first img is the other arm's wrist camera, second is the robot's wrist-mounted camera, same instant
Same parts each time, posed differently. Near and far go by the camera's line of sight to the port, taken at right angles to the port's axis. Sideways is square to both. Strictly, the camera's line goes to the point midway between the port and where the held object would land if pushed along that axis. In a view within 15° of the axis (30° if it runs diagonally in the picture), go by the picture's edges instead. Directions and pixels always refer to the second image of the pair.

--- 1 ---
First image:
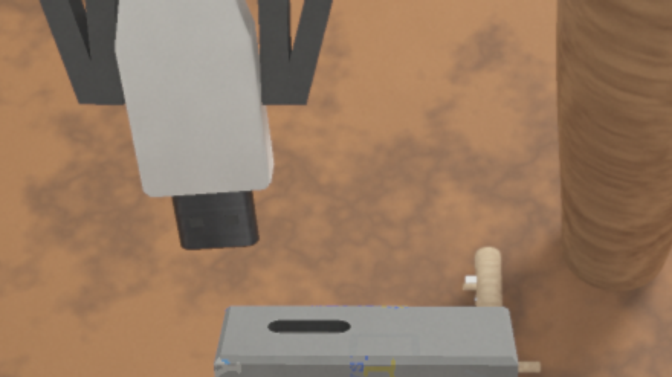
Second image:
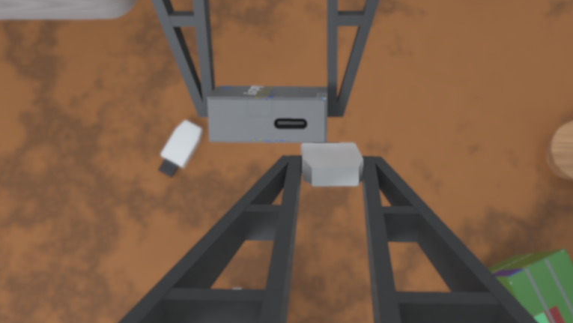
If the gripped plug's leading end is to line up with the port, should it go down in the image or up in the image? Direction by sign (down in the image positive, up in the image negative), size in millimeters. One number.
-4.0
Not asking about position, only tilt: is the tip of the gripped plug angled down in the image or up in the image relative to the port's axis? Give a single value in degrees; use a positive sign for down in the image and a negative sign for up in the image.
4
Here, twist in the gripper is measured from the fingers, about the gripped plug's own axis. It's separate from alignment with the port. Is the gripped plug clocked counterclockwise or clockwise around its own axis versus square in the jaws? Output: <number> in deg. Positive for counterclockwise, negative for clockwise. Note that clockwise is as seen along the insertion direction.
0
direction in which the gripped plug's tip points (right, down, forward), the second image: [-0.06, -0.22, 0.97]
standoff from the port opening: 7.5 mm

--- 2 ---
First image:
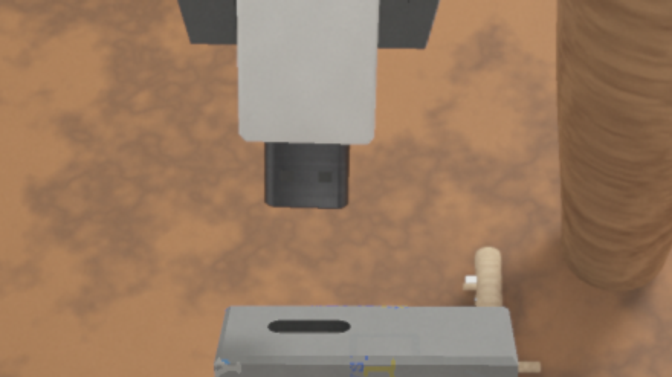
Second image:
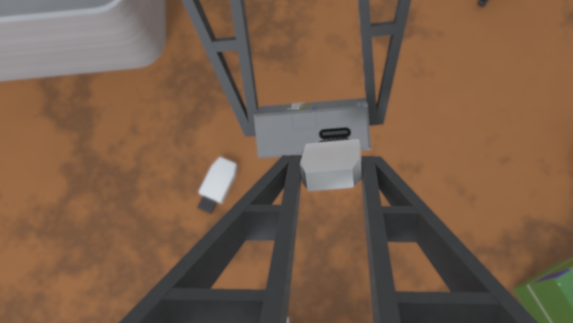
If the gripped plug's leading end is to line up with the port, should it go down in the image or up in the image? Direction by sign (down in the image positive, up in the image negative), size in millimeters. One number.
0.0
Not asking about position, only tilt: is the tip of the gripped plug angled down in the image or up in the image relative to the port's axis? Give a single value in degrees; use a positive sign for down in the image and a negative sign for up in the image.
-4
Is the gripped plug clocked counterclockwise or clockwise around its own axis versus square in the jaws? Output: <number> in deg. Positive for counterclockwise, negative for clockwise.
7
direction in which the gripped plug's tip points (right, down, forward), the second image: [0.05, -0.27, 0.96]
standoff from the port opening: 13.6 mm

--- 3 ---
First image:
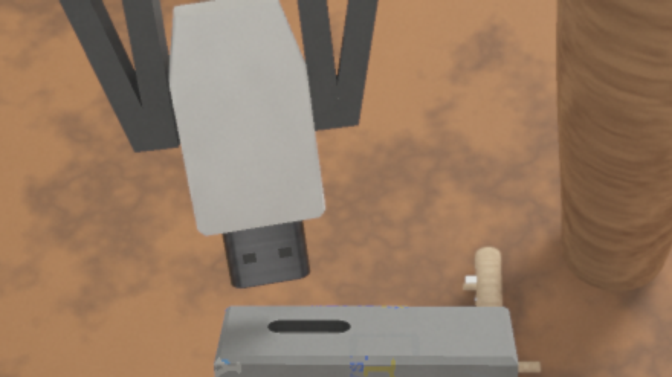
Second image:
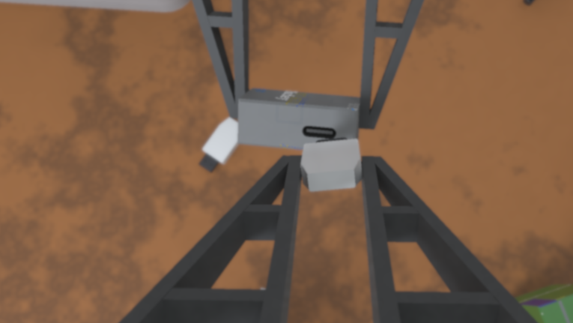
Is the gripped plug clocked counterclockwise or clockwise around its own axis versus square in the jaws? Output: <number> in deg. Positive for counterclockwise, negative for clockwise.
6
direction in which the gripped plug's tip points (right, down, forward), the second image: [0.02, -0.28, 0.96]
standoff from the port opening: 4.8 mm

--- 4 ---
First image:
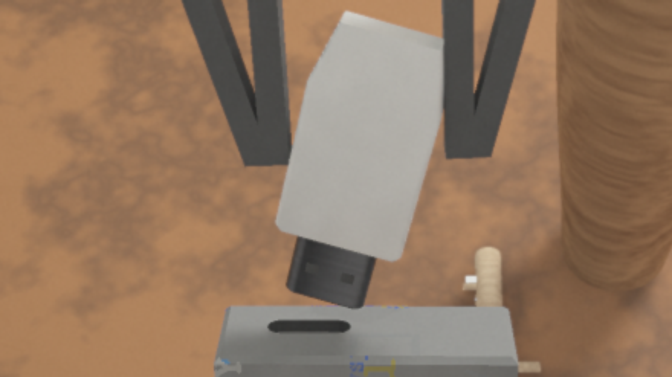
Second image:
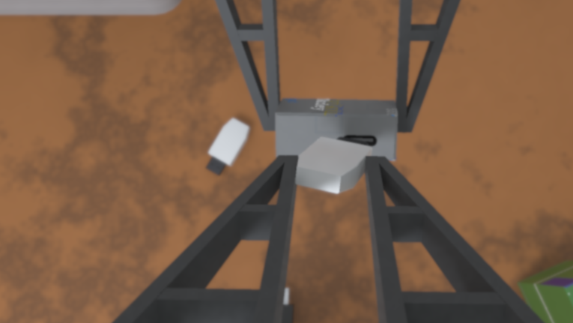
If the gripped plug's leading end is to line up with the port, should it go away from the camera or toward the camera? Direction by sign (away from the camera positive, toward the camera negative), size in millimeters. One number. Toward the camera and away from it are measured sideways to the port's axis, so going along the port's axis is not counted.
0.4
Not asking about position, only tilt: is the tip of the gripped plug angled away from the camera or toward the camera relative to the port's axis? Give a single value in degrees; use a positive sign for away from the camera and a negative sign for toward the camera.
1
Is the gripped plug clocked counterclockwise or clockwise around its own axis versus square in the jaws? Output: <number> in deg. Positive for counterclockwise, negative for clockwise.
-6
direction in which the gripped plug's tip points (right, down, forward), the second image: [0.30, -0.28, 0.91]
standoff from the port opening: 3.7 mm

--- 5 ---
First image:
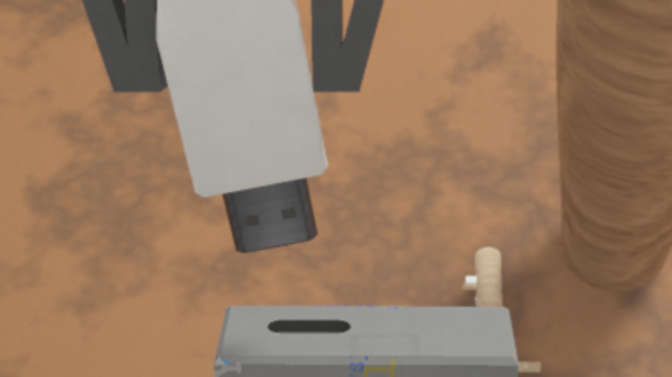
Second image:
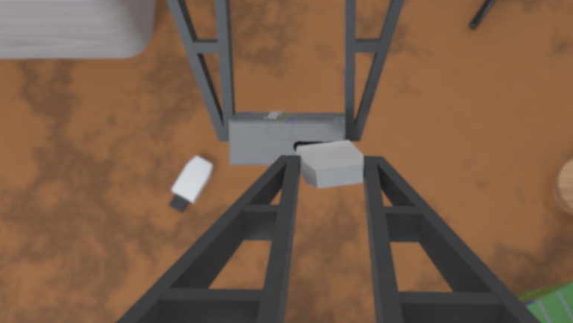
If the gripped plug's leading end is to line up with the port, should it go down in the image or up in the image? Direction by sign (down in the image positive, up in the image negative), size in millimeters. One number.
1.9
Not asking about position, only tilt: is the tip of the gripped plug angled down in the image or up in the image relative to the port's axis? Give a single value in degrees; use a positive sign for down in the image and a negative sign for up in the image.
-1
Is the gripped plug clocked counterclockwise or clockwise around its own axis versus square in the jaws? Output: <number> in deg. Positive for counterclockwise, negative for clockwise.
6
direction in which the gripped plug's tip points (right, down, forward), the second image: [-0.15, -0.21, 0.97]
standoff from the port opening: 10.3 mm
